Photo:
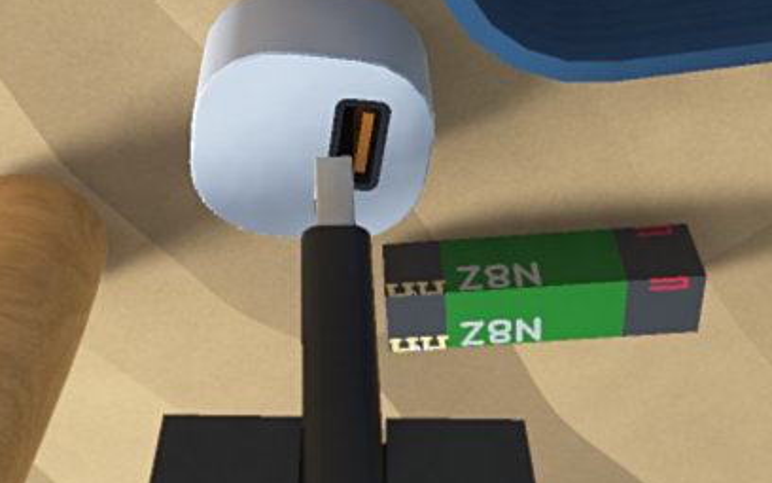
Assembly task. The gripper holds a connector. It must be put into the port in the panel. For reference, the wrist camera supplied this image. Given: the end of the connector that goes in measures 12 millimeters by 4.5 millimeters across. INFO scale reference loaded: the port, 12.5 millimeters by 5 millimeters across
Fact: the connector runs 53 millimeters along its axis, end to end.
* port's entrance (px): (357, 146)
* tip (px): (333, 189)
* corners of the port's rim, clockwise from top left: (344, 105), (383, 108), (369, 185), (332, 181)
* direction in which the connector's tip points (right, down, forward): [-0.03, -0.71, 0.71]
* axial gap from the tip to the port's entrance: 9 mm
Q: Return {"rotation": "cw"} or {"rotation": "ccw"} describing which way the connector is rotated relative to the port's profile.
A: {"rotation": "ccw"}
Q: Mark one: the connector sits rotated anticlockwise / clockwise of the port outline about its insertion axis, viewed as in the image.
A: anticlockwise
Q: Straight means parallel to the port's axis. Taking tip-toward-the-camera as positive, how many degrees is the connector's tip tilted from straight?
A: 7 degrees
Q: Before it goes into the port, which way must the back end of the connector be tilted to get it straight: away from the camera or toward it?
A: The back end must be tilted 7° toward the camera.
